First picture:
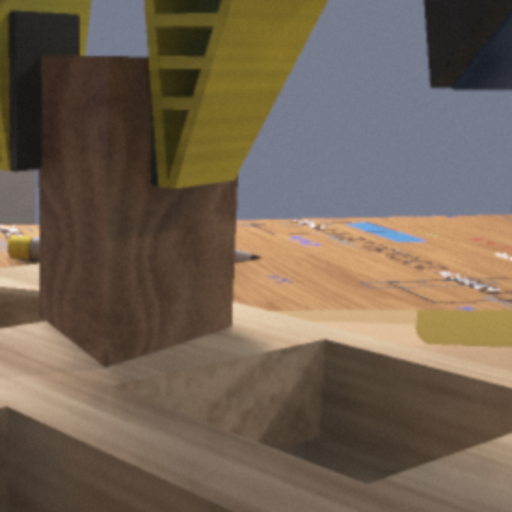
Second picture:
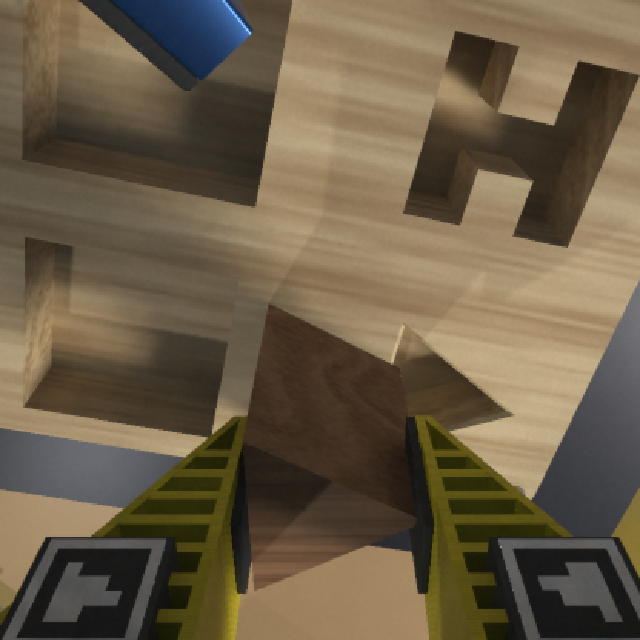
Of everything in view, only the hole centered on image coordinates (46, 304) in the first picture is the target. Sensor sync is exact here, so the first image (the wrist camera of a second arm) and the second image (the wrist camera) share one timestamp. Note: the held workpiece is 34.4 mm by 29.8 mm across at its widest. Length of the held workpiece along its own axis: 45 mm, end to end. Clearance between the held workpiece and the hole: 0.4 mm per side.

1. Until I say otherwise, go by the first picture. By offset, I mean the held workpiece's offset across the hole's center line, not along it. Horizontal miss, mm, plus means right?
14.0 mm
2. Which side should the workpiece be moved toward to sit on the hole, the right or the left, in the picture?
left
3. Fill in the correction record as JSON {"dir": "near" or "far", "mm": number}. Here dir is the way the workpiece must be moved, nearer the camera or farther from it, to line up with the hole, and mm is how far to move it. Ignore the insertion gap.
{"dir": "far", "mm": 24.7}
